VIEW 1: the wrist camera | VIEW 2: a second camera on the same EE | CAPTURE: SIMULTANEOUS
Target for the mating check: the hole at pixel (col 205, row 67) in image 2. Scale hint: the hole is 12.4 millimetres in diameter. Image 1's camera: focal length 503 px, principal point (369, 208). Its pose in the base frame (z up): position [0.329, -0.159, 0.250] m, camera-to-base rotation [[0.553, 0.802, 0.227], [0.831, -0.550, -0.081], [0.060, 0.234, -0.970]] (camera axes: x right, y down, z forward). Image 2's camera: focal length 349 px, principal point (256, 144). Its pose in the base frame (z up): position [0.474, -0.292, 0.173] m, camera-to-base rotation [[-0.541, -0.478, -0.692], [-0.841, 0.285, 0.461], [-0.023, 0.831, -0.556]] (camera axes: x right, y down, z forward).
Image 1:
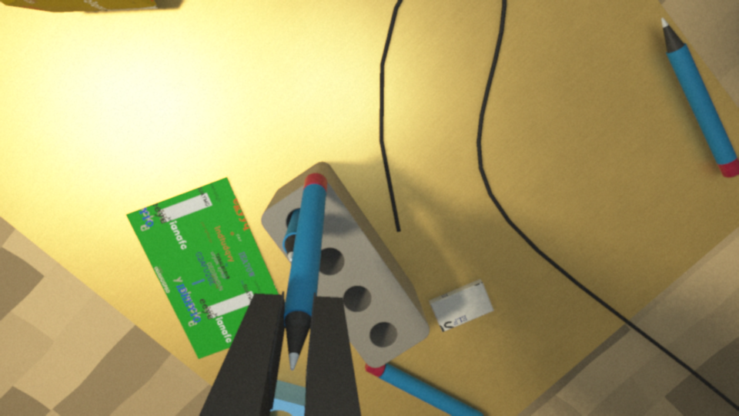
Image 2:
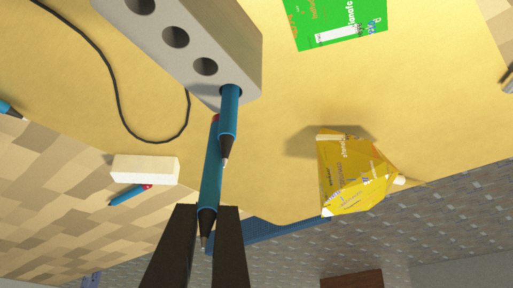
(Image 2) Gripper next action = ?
Tilt the held pen's rear end 21° away from the viewer, pivoting on its leading end. Shift the held pen 0.0107 m to the left and 0.0343 m toward the viewer. Then push it straight in.
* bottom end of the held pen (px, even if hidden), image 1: (316, 181)
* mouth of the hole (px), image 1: (329, 261)
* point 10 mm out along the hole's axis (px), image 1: (329, 270)
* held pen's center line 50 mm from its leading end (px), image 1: (305, 264)
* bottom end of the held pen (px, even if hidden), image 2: (219, 119)
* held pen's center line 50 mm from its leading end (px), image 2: (212, 176)
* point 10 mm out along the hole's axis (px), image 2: (203, 82)
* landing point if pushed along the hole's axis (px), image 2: (220, 113)
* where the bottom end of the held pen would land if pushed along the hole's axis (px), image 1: (316, 179)
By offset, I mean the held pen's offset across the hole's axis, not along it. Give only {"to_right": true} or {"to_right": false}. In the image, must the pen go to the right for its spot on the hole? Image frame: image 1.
{"to_right": true}
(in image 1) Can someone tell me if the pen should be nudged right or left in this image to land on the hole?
It should be nudged right.
